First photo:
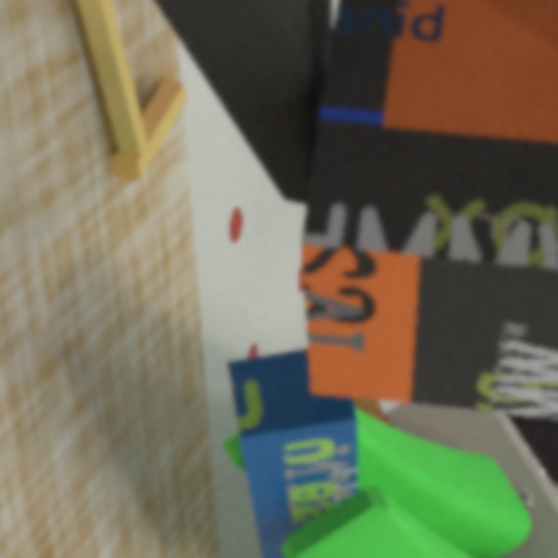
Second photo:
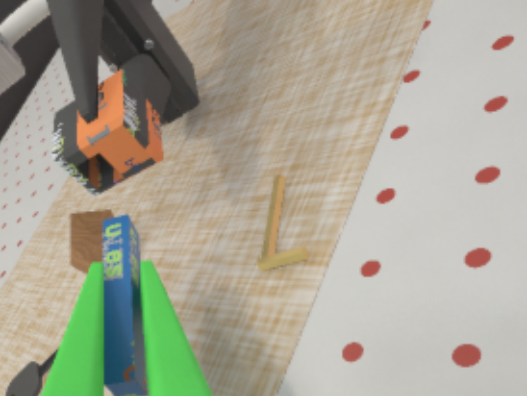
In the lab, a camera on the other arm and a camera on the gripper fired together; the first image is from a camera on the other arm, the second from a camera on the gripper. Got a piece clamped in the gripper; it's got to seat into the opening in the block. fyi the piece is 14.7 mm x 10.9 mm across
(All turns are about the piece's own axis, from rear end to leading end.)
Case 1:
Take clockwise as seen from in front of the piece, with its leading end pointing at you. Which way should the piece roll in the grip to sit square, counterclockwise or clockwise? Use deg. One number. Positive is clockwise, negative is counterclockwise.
-18

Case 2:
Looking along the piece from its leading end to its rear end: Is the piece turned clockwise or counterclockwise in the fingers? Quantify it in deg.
18° clockwise
